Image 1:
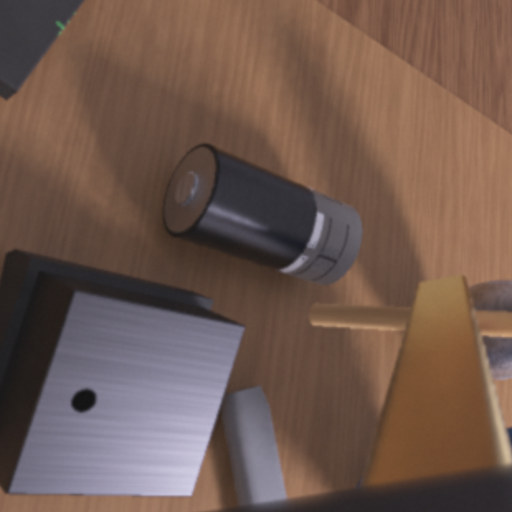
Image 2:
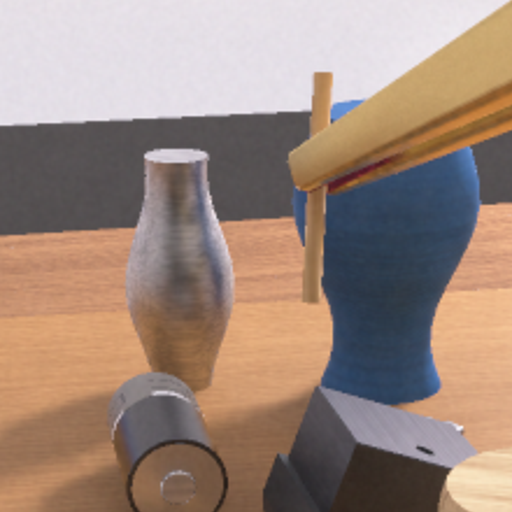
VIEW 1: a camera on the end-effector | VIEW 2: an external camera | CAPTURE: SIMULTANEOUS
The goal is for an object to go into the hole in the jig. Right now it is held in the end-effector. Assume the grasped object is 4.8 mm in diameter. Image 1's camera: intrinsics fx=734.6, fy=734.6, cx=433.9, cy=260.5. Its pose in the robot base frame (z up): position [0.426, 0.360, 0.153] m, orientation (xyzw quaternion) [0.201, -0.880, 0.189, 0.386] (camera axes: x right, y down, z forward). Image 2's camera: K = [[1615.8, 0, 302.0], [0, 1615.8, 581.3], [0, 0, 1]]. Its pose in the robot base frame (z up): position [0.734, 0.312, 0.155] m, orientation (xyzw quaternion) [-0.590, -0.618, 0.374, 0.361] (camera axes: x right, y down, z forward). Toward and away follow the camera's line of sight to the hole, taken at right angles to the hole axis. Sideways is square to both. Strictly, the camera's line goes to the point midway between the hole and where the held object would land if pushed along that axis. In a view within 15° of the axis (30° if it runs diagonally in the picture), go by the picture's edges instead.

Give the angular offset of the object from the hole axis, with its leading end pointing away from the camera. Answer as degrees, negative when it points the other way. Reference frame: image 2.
-10
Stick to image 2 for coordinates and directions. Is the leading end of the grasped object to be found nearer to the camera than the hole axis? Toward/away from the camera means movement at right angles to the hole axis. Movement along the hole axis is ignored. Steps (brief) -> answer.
Image 2: leading end at x=310, y=303, hole at x=425, y=450
Image 1: leading end at x=315, y=314, hole at x=84, y=400
Let g be the gap along the axis, d the offset away from image 2's camera, and s the offset to the right in image 2
s ≈ -39.9 mm
In image 2 it looks 23.2 mm out along the axis: 0.97 g + 0.26 d + 0.01 s = 23.2
In image 1 it looks 22.0 mm out along the axis: 0.46 g + 0.88 d + 0.13 s = 22.0
Solving: g = 18.7 mm, d = 21.1 mm
=> No
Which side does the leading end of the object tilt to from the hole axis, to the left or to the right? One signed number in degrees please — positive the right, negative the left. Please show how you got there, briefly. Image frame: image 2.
Leading end at x=310, y=303
50 mm back along its center line: x=321, y=98
If it were straight, that would be at x=383, y=110
The difference has a component of 64.4 px to the left
At about 4.1 px/mm, that's 64.4 / 4.1 = 15.7 mm
Its back end leans asin(15.7 / 50) = 18° that way, so its leading end points to the right
=> 18
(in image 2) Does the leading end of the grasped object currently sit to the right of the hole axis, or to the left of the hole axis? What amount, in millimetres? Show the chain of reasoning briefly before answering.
Leading end at x=310, y=303, hole at x=425, y=450
Gap along the axis ≈ 19.0 mm
Pushed straight in, it lands at x=284, y=372
Its miss has a component of 159.4 px to the left
Scale that way ≈ 3.99 px/mm
Offset = 159.4 / 3.99 = 39.9 mm
=> 39.9 mm left
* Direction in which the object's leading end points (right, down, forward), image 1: [-0.90, -0.01, 0.44]
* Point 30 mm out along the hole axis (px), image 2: x=472, y=337
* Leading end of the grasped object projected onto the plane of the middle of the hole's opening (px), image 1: x=268, y=296
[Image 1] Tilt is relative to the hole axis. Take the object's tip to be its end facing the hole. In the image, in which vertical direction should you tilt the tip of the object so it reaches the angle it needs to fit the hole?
Up
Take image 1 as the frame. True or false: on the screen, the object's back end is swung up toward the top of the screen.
True
